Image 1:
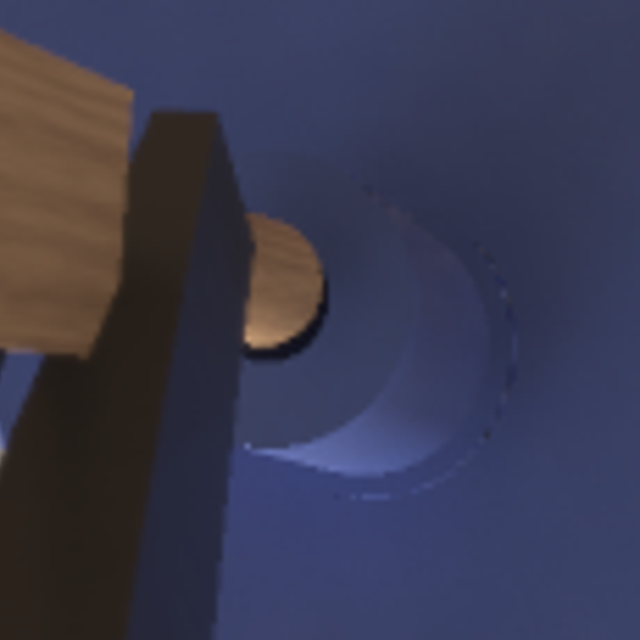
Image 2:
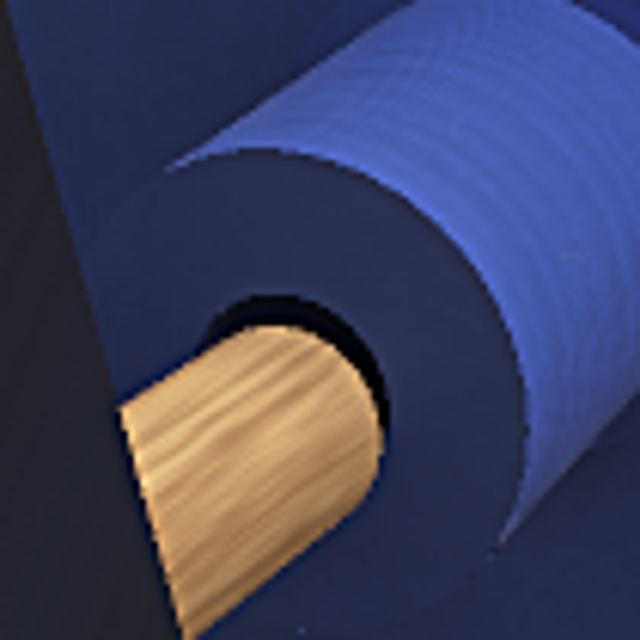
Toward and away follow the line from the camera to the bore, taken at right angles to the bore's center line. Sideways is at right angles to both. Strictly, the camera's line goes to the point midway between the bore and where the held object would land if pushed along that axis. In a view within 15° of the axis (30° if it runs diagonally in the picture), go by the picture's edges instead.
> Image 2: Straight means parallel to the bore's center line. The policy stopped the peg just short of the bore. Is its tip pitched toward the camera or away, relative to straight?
Its tip is pitched away from the camera.
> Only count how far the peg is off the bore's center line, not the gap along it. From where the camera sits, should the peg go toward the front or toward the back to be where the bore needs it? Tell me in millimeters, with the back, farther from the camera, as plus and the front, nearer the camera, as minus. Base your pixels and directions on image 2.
-0.6 mm
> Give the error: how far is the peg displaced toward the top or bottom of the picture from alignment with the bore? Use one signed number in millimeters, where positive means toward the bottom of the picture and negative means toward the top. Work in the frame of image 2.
+0.9 mm
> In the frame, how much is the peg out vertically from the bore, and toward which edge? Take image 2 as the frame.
0.9 mm, toward the bottom edge
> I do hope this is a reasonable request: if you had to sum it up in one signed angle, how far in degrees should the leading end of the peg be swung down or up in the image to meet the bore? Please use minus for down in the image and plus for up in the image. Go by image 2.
+3°
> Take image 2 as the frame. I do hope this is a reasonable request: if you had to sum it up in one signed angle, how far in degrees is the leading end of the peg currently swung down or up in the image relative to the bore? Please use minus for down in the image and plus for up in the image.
-3°
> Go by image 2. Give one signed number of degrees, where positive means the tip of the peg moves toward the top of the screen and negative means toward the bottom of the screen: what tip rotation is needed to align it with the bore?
3
